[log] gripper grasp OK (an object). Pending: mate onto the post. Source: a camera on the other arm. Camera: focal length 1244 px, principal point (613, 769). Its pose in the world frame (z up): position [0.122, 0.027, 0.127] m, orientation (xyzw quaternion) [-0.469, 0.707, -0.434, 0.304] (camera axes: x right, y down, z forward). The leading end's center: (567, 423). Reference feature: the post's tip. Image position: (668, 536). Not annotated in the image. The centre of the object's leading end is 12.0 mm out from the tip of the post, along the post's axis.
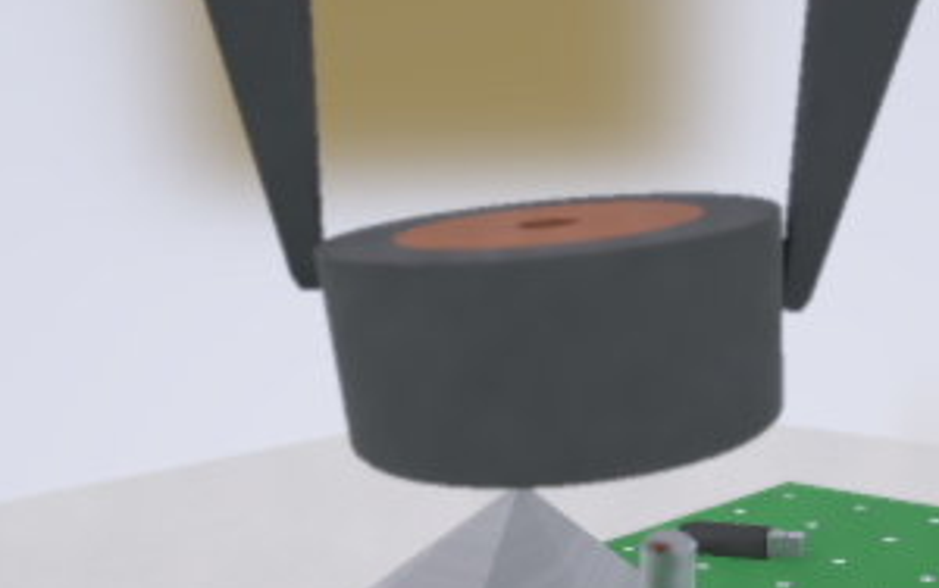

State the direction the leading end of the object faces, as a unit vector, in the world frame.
[0.05, -0.08, -1.00]
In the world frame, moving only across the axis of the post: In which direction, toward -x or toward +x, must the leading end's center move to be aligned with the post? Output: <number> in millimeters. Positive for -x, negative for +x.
7.3
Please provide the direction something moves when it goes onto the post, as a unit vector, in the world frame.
[0.08, 0.00, -1.00]
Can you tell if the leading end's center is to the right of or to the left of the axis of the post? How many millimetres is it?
11.7 mm left
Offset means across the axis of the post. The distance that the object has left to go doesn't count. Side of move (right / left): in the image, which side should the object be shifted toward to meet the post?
Right
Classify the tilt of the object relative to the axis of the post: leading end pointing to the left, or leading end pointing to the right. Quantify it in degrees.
5.0° right
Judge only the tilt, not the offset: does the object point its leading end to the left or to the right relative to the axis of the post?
Right
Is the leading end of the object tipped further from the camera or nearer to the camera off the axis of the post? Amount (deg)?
0.2° nearer
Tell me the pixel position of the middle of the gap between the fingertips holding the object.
(553, 298)
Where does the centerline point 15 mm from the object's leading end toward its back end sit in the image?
(553, 282)
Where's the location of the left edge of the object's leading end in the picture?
(355, 439)
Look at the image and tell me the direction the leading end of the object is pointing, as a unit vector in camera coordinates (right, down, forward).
[0.08, 0.86, 0.50]
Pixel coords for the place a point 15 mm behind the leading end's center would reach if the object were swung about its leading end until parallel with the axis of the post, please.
(565, 281)
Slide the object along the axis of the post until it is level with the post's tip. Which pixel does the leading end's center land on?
(568, 526)
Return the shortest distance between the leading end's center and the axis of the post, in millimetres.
12.1
